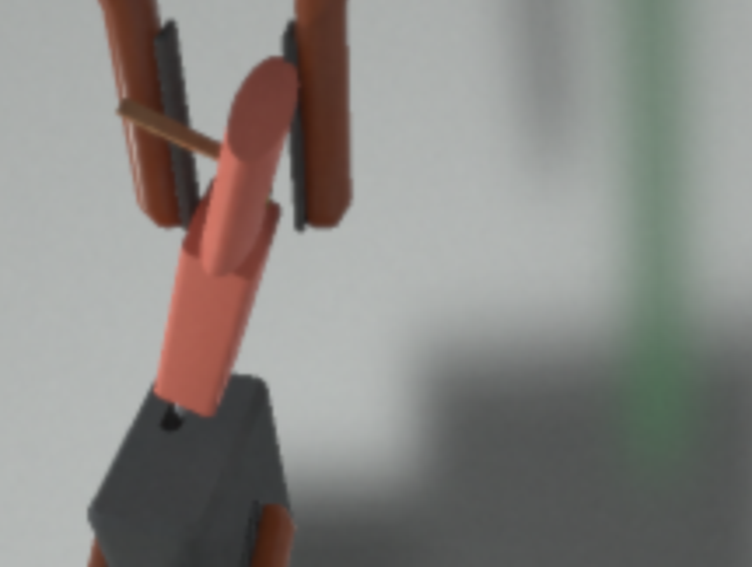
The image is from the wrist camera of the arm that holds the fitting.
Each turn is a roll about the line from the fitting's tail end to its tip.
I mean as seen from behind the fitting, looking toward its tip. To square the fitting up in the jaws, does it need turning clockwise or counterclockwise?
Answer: Counterclockwise
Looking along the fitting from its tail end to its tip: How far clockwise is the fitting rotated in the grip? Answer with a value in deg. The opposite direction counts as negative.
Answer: 13
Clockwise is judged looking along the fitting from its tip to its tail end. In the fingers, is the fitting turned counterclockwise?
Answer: Yes
